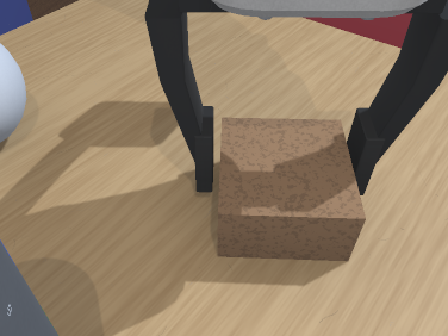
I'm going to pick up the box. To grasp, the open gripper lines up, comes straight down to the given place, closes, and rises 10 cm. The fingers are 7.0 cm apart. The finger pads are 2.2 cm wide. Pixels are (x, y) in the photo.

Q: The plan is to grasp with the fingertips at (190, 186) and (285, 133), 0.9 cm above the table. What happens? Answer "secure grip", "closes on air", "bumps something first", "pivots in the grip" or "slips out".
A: slips out
